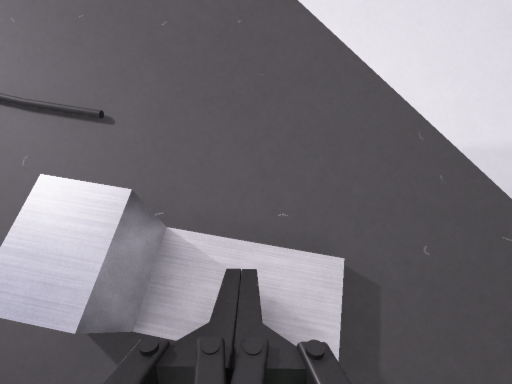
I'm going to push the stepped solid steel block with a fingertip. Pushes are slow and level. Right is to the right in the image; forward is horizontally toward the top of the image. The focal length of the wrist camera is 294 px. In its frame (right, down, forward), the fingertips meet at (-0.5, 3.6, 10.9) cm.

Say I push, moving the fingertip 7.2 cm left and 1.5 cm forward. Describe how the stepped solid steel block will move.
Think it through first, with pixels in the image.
The push goes from (241, 288) to (59, 247).
In the image, it goes mostly left.
The center of mass is at (145, 272). Projected to the push's height, it's at (115, 257).
The push's line passes through the center of mass.
Pushing left, through the center of mass, slides it with almost no turn.
Answer: It slides along with almost no turn.

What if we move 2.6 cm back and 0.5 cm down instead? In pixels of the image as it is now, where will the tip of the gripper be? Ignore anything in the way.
(240, 368)

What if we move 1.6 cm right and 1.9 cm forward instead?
(284, 238)

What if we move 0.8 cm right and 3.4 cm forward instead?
(261, 203)

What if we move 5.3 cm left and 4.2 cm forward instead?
(119, 185)

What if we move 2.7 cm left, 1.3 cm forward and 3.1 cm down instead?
(189, 268)

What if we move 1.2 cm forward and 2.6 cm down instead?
(245, 269)

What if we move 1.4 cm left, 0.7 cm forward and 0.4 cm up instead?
(202, 267)
